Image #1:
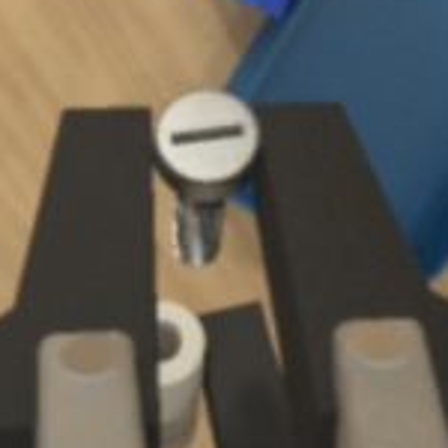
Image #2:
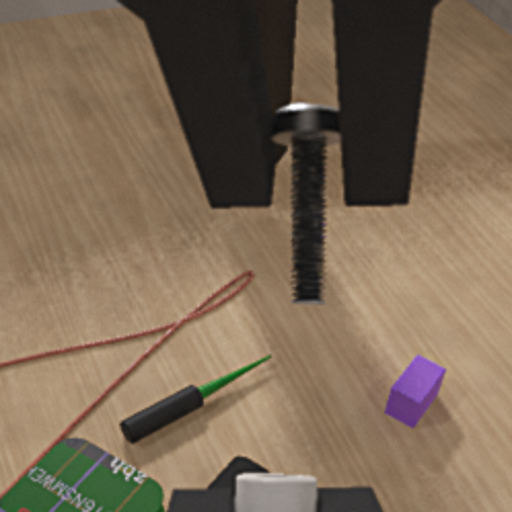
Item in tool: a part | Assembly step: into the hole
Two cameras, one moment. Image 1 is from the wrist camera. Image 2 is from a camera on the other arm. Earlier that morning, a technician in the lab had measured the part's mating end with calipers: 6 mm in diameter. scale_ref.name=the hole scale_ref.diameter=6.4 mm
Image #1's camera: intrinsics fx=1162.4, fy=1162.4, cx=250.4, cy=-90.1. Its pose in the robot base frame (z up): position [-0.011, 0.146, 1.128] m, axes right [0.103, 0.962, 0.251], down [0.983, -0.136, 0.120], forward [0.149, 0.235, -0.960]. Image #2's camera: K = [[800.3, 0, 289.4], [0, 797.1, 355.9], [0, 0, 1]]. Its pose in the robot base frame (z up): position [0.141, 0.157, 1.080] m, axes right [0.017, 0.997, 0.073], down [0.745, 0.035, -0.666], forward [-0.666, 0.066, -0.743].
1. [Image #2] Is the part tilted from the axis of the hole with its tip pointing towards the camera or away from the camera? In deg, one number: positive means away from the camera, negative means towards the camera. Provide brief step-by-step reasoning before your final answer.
Tip at (307, 304)
20 mm back along its center line: (308, 177)
If it were straight, that would be at (311, 181)
The difference has a component of 5.6 px towards the camera
At about 2.0 px/mm, that's 5.6 / 2.0 = 2.8 mm
Its rear end leans asin(2.8 / 20) = 8° that way, so its tip points away from the camera
=> 8
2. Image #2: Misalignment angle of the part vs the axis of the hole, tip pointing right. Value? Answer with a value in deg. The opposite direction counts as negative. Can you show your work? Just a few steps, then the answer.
Tip at (307, 304)
20 mm back along its center line: (308, 177)
If it were straight, that would be at (311, 181)
The difference has a component of 3.0 px left
At about 6.31 px/mm, that's 3.0 / 6.31 = 0.5 mm
Its rear end leans asin(0.5 / 20) = 1° that way, so its tip points right
=> 1
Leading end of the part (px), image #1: (197, 245)
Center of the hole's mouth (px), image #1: (160, 340)
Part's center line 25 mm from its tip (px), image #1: (205, 155)
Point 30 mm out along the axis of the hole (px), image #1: (163, 227)
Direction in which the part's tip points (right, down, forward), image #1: [-0.07, 0.61, 0.79]
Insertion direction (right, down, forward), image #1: [-0.07, 0.72, 0.69]
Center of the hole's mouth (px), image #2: (276, 476)
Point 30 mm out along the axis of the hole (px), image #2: (282, 287)
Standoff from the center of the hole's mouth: 27.2 mm
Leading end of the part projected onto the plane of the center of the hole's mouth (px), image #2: (303, 477)
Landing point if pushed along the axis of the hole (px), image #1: (190, 346)
